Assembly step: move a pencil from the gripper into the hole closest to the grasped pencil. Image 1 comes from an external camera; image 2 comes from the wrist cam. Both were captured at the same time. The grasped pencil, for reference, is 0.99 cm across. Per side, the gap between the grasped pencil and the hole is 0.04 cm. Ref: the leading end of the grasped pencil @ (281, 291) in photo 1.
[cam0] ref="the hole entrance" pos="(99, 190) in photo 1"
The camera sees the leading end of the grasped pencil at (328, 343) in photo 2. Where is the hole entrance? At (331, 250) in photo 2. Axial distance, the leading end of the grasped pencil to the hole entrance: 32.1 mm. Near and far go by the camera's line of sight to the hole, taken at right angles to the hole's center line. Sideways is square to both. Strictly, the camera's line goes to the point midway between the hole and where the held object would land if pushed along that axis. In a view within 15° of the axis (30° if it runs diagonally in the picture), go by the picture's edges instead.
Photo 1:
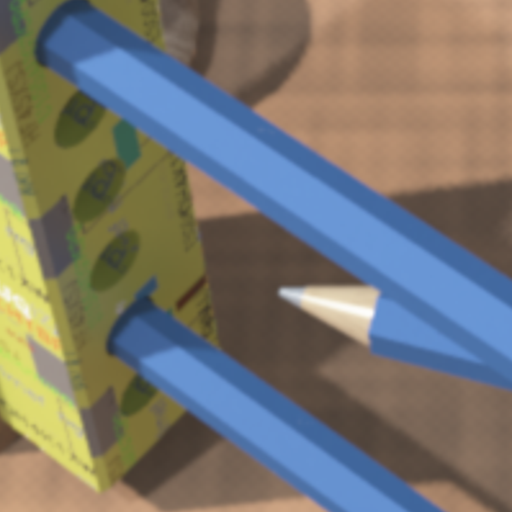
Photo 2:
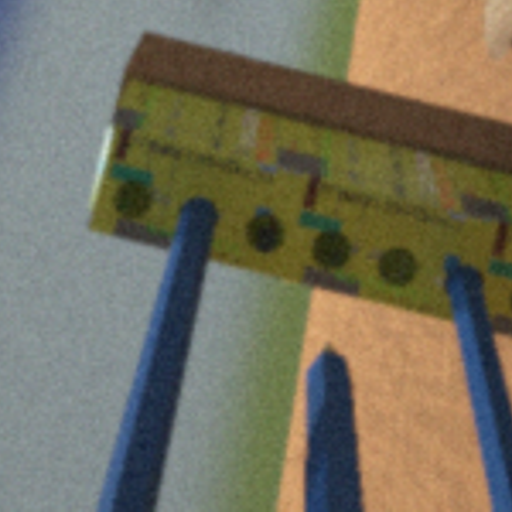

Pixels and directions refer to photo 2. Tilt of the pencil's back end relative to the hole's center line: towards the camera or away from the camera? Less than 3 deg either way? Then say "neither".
Towards
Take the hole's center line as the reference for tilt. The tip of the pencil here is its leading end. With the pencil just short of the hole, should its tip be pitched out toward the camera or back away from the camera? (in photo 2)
Out toward the camera
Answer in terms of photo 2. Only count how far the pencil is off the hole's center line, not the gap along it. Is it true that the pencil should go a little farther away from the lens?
Yes
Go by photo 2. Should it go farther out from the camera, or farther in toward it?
Farther out from the camera, 2.7 mm.
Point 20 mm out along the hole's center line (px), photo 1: (204, 263)
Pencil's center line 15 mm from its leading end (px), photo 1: (383, 318)
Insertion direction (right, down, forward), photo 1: [-0.79, -0.46, 0.41]
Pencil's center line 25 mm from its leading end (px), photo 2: (330, 405)
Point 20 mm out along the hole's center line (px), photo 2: (331, 311)
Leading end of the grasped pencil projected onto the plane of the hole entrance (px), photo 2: (328, 240)
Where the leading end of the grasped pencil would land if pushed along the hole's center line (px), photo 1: (110, 173)
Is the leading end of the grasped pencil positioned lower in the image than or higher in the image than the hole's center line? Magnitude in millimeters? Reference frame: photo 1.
2.8 mm higher
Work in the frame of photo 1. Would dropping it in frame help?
Yes
